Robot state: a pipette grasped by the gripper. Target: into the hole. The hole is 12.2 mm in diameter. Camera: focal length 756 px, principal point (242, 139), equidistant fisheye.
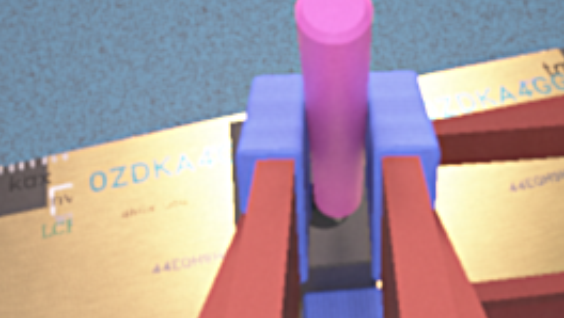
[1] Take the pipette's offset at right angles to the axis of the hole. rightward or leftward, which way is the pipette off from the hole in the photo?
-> rightward

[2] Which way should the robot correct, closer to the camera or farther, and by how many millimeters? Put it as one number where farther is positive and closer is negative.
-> +4.2 mm

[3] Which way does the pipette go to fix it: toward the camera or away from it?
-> Away from the camera, 4.2 mm.

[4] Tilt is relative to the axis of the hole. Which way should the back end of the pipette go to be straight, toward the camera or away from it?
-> Away from the camera, by 5°.

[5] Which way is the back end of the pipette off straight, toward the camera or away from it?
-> Toward the camera, by 5°.
